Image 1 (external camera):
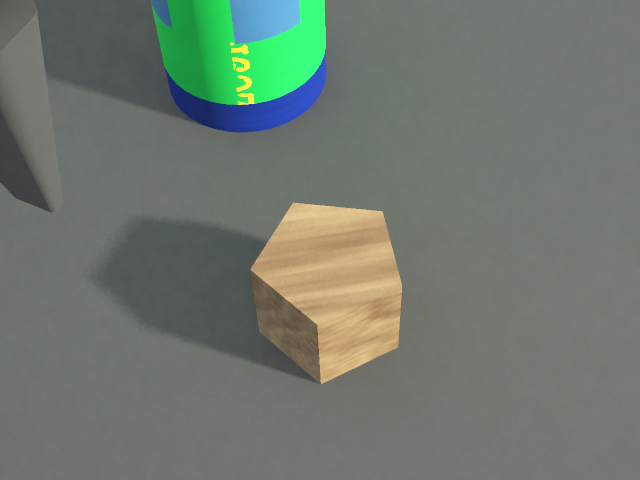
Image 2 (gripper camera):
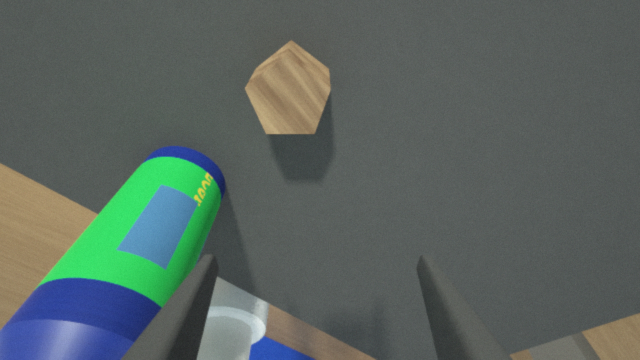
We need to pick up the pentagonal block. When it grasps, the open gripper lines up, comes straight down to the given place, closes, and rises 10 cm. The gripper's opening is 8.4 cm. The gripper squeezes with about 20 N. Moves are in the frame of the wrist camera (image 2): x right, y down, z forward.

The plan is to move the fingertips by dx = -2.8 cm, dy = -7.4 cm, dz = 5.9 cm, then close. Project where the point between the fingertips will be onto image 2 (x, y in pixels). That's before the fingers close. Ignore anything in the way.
(273, 114)

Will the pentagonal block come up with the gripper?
Yes

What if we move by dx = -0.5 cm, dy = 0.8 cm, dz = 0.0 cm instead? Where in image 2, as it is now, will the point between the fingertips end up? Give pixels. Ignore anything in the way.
(306, 281)

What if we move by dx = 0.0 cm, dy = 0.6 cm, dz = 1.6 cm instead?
(318, 265)

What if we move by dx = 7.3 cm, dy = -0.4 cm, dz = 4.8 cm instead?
(444, 232)
